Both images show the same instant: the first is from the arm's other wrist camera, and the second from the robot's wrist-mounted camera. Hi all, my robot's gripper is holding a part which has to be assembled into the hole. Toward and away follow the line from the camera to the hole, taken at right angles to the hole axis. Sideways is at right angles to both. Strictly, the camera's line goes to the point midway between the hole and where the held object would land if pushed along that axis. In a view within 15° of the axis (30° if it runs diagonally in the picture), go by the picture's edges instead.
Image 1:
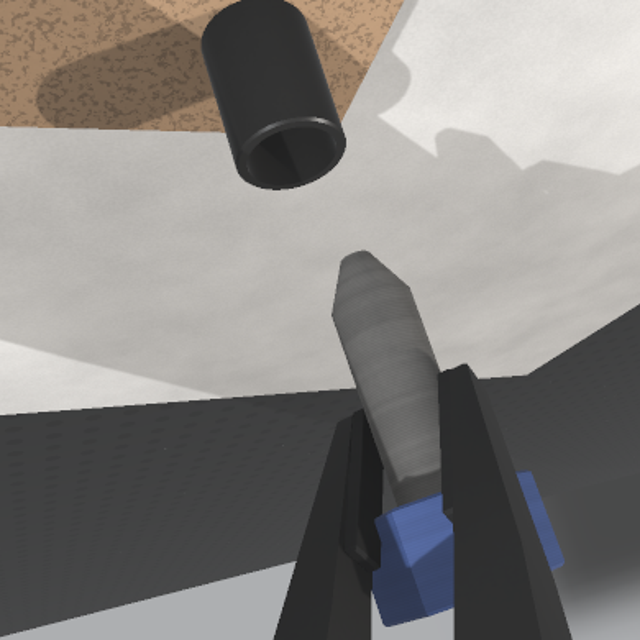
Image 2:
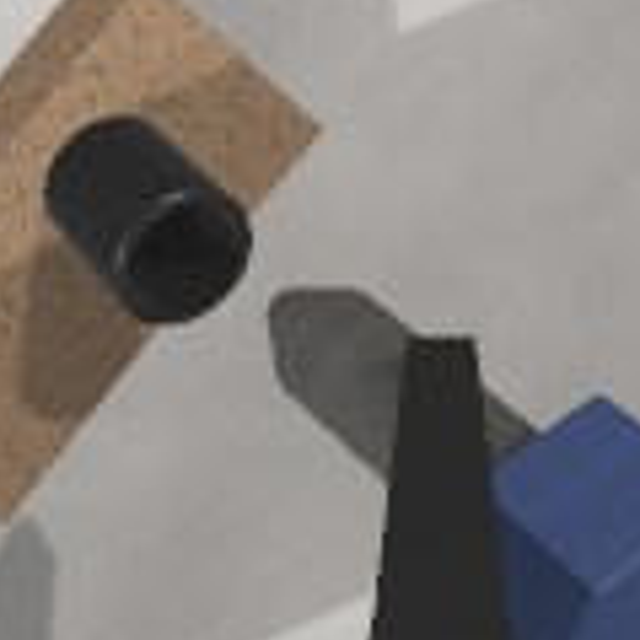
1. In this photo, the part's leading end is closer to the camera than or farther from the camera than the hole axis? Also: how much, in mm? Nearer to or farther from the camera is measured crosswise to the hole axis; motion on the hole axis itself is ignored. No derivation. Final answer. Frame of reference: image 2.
Closer, 2 mm
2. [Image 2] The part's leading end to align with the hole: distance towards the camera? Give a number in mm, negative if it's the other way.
-2
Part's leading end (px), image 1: (355, 258)
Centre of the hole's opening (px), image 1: (292, 157)
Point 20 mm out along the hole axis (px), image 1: (325, 263)
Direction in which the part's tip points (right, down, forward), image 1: [-0.33, -0.93, 0.17]
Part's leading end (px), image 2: (286, 308)
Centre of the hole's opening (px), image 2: (186, 260)
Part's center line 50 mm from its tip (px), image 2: (605, 581)
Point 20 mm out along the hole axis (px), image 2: (266, 344)
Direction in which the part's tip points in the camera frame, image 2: [-0.63, -0.56, 0.55]
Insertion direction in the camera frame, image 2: [-0.58, -0.58, 0.57]
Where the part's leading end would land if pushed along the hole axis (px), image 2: (201, 225)
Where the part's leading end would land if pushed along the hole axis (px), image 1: (320, 151)
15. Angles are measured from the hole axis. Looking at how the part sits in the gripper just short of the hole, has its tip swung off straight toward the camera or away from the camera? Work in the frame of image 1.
Its tip has swung 3.0° toward the camera.
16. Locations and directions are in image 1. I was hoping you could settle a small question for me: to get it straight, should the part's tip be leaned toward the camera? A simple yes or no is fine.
No
